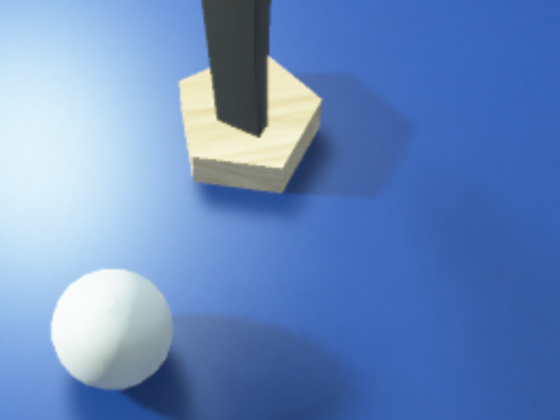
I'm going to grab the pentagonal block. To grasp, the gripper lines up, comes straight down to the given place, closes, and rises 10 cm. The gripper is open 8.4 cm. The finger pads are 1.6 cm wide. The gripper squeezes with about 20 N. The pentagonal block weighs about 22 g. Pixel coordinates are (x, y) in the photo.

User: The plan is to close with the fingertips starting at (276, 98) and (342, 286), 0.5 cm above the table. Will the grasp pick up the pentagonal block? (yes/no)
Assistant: no
